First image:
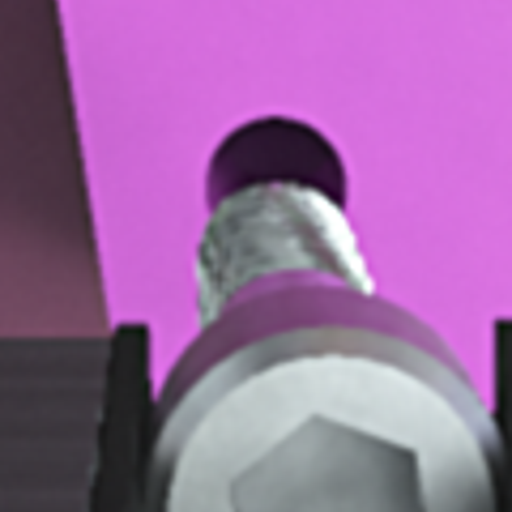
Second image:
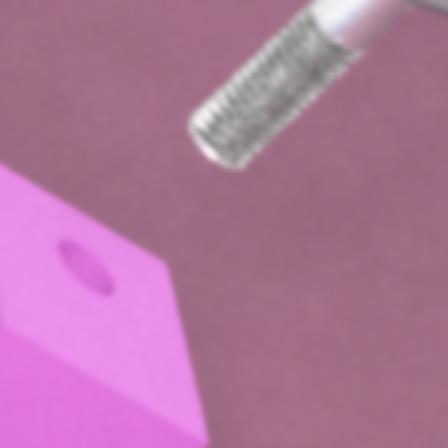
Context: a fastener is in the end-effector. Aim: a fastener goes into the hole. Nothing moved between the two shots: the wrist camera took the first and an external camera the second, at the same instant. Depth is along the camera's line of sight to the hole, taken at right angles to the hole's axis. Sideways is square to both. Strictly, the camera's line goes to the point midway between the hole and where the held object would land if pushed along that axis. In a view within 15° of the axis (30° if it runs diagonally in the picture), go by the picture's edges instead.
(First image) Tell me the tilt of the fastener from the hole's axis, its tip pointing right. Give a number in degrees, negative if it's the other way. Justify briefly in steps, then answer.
Tip at [274, 260]
50 mm back along its center line: [316, 450]
If it were straight, that would be at [262, 463]
The difference has a component of 53.8 px right
At about 18.45 px/mm, that's 53.8 / 18.45 = 2.9 mm
Its tail end leans asin(2.9 / 50) = 3° that way, so its tip points left
Final answer: -3

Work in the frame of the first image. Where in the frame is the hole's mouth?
[276, 187]

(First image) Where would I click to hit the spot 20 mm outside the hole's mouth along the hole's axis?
[272, 235]

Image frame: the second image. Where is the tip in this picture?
[214, 143]

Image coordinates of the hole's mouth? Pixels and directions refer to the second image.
[86, 267]

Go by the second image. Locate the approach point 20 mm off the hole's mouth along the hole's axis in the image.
[162, 189]

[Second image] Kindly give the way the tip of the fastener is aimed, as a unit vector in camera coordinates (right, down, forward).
[-0.60, 0.66, 0.45]

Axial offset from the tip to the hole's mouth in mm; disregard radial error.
32.4 mm

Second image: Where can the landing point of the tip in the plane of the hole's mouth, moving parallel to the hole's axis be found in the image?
[89, 271]

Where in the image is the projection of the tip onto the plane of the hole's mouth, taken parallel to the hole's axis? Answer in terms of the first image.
[279, 179]
